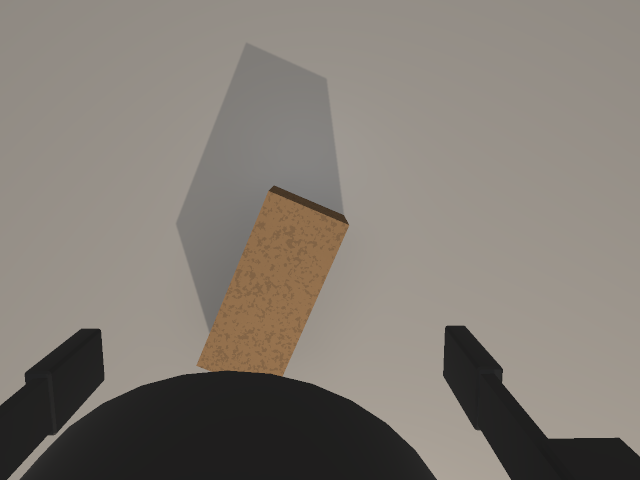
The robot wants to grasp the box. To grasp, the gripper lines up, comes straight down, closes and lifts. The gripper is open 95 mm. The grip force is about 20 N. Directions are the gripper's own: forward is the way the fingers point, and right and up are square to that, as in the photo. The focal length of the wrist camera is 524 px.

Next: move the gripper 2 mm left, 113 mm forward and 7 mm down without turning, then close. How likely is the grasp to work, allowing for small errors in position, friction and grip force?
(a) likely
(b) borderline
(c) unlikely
a

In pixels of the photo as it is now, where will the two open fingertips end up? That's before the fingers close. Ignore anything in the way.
(188, 280) and (381, 278)

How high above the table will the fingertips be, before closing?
19 mm

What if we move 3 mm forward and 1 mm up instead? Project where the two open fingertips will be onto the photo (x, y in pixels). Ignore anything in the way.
(107, 345) and (440, 342)

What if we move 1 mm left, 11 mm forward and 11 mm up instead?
(112, 304) and (432, 301)

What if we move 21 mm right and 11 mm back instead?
(170, 369) and (534, 366)
